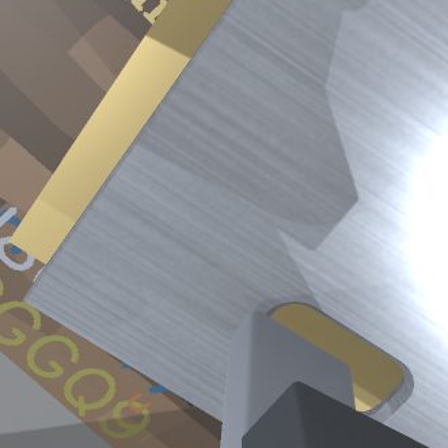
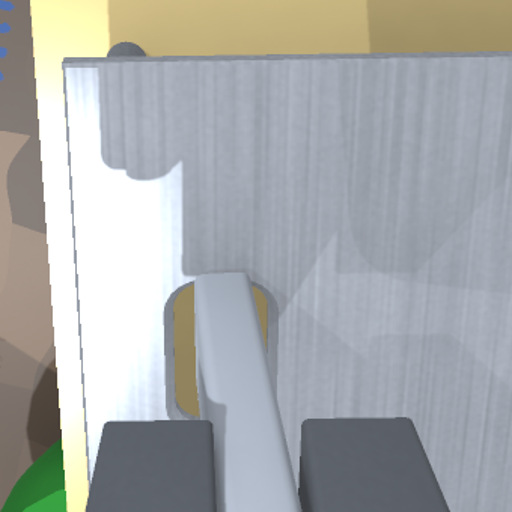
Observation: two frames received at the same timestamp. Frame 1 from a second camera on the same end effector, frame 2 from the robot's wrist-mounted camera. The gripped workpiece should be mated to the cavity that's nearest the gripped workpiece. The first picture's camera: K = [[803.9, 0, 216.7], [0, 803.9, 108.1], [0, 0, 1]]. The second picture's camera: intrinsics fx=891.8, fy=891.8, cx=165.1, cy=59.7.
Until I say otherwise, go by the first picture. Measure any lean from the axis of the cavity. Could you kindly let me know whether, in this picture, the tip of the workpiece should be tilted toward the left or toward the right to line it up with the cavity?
The tip should be tilted toward the right.
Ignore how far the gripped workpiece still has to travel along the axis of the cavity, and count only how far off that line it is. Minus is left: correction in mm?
4.6 mm
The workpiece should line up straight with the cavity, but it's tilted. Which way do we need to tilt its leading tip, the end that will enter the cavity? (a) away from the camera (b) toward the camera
b
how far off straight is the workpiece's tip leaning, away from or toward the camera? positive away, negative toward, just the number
+2.0°
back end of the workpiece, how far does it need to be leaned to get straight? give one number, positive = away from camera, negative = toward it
+2.0°
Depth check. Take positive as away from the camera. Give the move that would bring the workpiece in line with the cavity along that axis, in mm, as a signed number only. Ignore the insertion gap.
+3.4
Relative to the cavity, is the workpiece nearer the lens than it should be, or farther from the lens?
Nearer
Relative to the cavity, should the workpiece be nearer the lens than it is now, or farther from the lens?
Farther
